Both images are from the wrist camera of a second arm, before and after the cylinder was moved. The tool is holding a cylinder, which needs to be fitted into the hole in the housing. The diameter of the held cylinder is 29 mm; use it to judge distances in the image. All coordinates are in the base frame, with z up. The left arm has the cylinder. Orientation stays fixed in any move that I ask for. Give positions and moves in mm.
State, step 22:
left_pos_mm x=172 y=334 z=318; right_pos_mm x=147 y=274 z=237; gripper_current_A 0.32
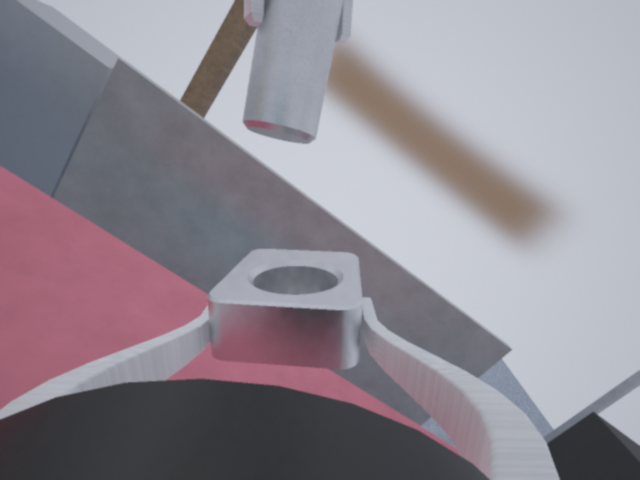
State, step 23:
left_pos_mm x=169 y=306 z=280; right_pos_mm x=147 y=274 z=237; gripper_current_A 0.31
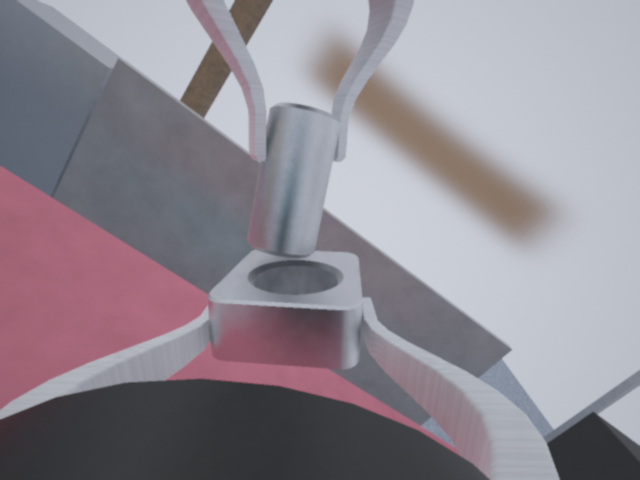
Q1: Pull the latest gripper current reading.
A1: 0.31 A
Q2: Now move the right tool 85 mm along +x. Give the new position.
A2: x=232 y=274 z=237
